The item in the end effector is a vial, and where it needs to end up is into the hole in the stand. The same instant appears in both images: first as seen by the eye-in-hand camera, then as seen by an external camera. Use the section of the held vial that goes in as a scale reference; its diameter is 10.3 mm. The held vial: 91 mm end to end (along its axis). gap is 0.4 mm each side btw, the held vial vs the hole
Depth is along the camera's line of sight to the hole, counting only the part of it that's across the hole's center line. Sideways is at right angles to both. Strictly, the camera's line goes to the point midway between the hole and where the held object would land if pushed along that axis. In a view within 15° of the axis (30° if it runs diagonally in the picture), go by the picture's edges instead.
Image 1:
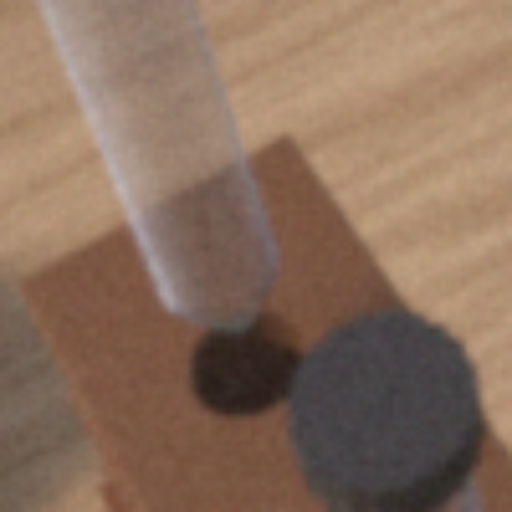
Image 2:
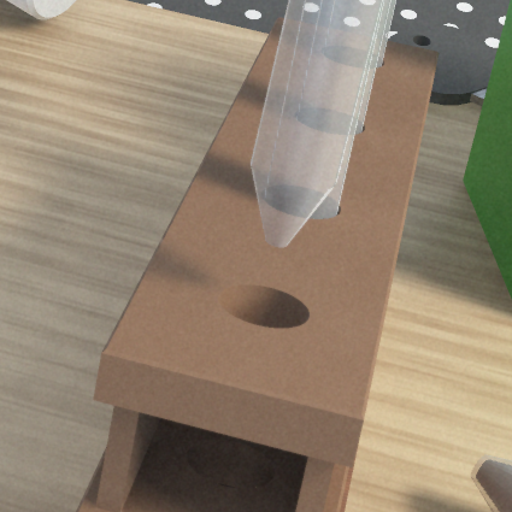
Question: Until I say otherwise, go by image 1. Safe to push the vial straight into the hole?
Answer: Yes. It's lined up and straight, so slide it straight in.
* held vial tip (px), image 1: [237, 320]
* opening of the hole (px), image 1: [247, 362]
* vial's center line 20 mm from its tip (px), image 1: [195, 206]
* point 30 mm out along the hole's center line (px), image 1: [194, 190]
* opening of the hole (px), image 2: [264, 306]
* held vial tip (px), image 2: [276, 242]
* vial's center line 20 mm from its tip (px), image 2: [314, 87]
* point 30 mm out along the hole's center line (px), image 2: [312, 74]
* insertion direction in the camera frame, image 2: [-0.15, 0.92, 0.36]
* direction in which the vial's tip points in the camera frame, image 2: [-0.17, 0.92, 0.36]
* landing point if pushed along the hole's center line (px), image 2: [263, 304]
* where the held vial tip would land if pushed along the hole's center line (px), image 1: [250, 364]
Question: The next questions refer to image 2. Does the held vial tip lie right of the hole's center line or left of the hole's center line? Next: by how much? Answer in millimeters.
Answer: 0 mm
